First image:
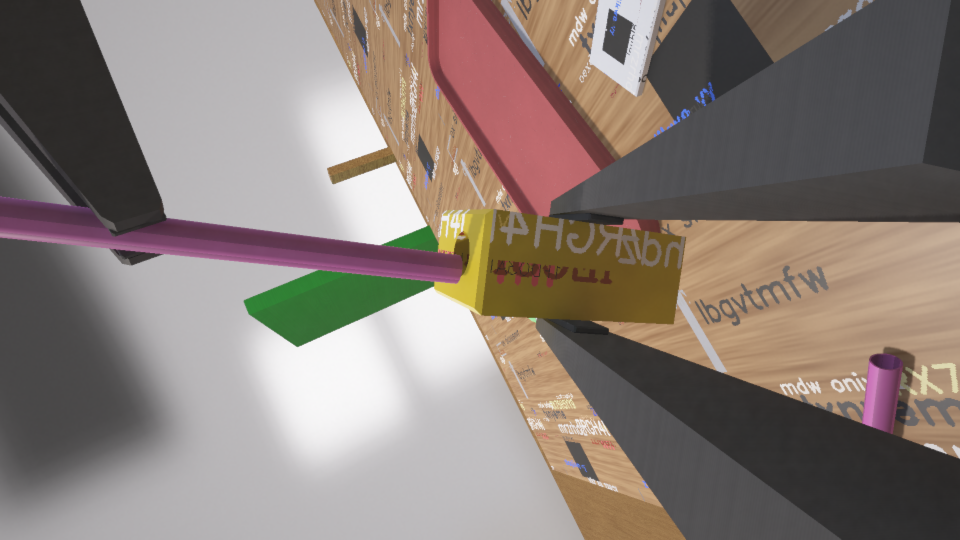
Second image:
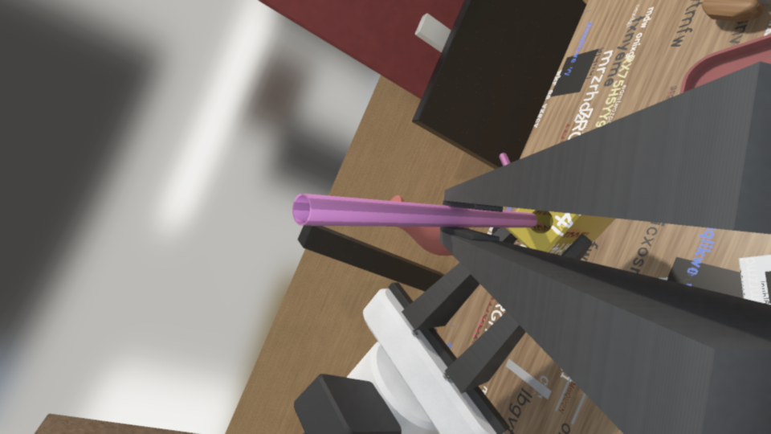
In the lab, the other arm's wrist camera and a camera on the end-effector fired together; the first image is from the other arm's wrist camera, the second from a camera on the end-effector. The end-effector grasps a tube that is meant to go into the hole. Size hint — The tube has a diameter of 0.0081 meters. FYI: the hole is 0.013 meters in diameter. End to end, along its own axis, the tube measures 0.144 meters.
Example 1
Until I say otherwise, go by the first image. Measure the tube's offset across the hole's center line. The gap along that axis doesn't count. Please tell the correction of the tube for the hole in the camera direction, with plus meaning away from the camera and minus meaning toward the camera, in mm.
+2.8 mm
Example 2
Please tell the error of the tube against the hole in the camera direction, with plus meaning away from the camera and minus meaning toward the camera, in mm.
-2.8 mm
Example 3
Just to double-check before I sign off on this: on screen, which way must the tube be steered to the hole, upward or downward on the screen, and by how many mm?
Upward, 4.4 mm
